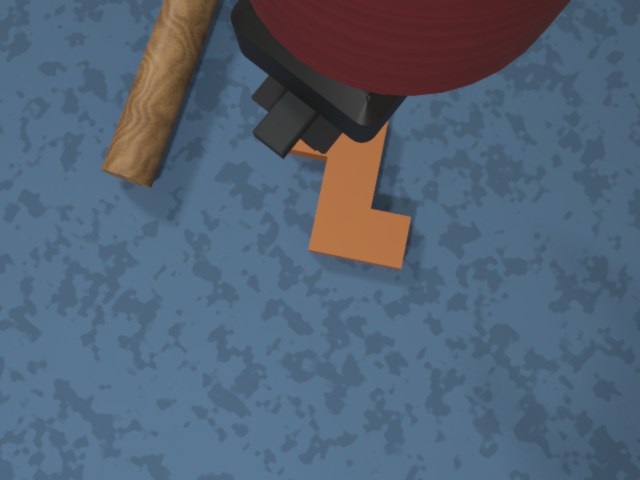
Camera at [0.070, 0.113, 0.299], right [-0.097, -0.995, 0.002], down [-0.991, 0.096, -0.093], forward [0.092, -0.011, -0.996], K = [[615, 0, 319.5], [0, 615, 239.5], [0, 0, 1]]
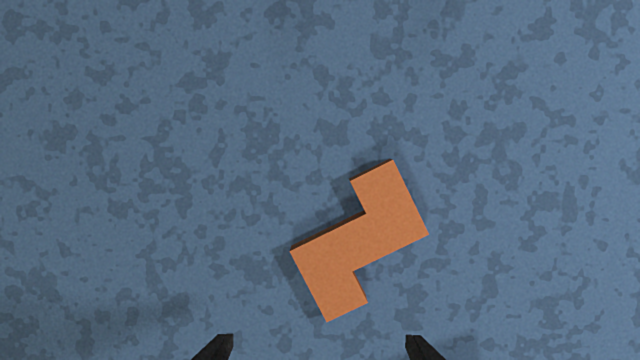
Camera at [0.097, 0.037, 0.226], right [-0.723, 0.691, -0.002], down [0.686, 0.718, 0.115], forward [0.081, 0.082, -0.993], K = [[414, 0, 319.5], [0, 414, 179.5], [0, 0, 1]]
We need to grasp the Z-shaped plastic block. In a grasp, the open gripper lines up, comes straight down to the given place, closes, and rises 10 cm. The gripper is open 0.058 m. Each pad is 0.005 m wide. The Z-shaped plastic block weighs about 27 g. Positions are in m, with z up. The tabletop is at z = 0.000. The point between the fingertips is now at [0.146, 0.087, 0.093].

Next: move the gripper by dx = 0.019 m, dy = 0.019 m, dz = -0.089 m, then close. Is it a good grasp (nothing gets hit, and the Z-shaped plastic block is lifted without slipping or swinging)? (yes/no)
no
